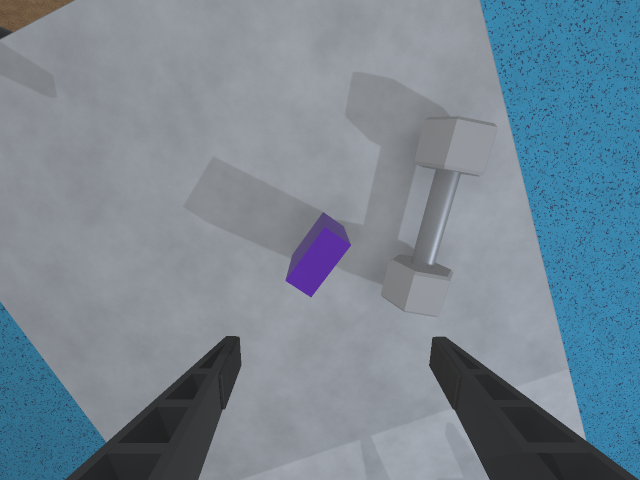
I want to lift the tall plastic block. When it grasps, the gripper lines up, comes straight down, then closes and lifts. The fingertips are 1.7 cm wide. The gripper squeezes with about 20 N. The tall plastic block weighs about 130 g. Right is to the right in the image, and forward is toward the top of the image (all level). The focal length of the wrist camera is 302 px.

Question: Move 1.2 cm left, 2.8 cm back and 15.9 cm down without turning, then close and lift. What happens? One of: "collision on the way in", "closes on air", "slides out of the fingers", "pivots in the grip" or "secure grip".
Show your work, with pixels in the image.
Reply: Open fingertips: (268, 281) and (361, 281)
Their height above the table: 4.4 cm
Way in: clear.
The fingers overlap it by 3.6 cm from their tips.
They meet a corner or a slope.
That's too steep for friction to hold.
Answer: slides out of the fingers

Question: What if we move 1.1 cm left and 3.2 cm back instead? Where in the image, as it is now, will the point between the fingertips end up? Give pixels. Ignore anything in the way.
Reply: (314, 402)

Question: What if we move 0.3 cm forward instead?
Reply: (335, 346)

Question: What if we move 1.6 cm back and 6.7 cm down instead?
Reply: (330, 314)

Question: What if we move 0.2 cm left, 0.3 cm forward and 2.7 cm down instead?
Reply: (329, 318)
